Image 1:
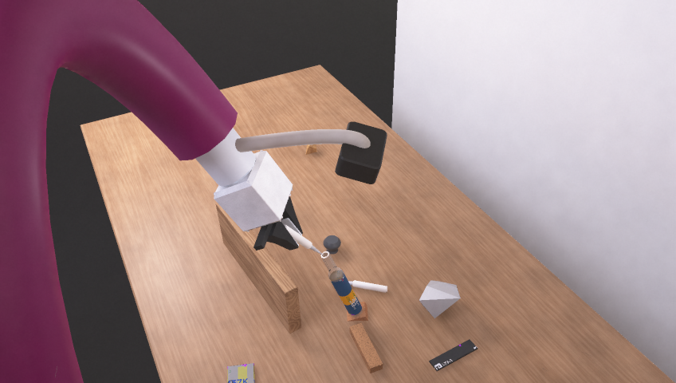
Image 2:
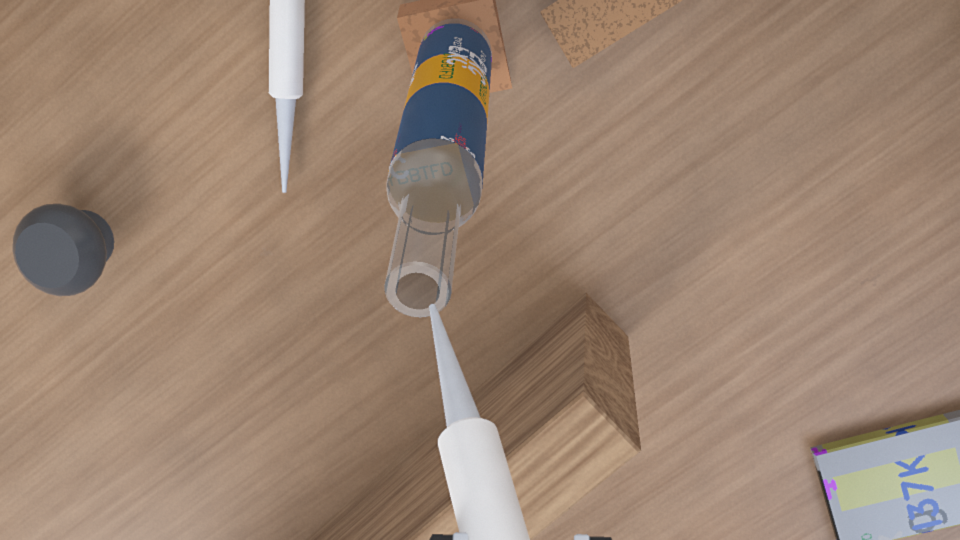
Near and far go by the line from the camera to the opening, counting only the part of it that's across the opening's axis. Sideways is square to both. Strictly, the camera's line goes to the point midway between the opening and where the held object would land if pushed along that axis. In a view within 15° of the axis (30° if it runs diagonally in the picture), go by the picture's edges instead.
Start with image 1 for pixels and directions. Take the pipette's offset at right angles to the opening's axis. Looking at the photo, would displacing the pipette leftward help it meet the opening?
No
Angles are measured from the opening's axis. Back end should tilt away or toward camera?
away
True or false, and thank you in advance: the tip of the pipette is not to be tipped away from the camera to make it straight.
True
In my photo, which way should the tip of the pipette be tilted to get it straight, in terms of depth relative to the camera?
Toward the camera
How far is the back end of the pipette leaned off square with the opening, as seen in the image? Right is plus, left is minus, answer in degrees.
-19°
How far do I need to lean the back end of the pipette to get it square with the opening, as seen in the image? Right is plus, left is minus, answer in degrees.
19°
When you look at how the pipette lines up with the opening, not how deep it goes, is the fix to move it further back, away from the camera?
Yes
